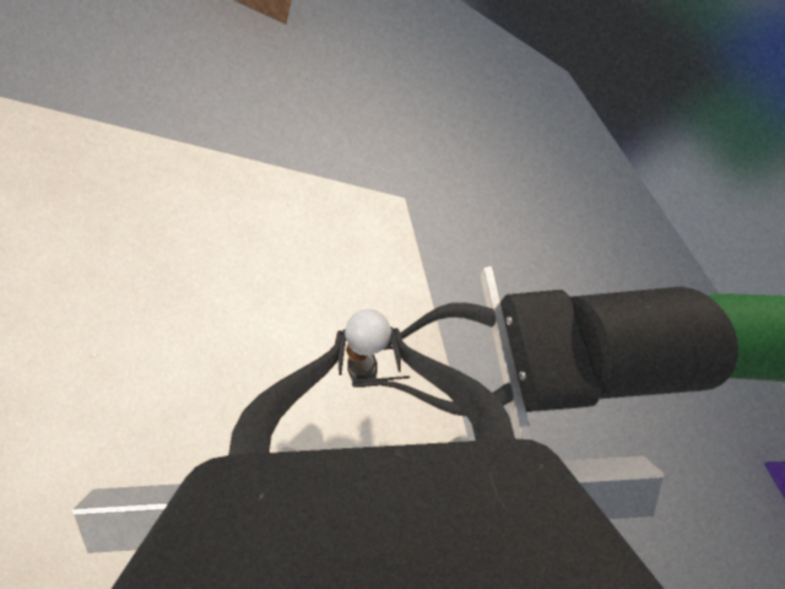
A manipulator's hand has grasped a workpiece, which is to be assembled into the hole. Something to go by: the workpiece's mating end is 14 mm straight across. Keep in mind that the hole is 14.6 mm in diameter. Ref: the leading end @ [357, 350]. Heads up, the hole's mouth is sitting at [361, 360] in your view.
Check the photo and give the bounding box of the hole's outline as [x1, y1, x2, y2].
[349, 349, 373, 372]

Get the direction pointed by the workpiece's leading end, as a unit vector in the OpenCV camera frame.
[-0.23, 0.46, 0.86]

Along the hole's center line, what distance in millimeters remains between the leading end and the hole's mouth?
Unclear when looking along the axis: probably 0 to 20 mm. A look from the side would settle it.

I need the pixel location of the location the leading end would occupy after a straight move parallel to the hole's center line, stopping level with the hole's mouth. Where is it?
[358, 356]

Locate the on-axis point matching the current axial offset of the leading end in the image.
[360, 354]

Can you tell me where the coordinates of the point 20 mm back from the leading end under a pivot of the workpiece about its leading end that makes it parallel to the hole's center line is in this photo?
[355, 341]

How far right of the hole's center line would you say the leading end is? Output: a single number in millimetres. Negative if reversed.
-1.9

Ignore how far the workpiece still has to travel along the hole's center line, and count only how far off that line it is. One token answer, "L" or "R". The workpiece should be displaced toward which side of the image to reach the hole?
R

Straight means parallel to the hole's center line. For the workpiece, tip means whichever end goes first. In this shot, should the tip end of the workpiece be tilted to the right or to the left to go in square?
It should be tilted to the right.

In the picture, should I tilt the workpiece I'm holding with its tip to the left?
No

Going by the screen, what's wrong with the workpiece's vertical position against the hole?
It's high

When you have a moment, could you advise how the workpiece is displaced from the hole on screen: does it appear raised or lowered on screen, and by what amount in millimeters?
Raised, 2.5 mm
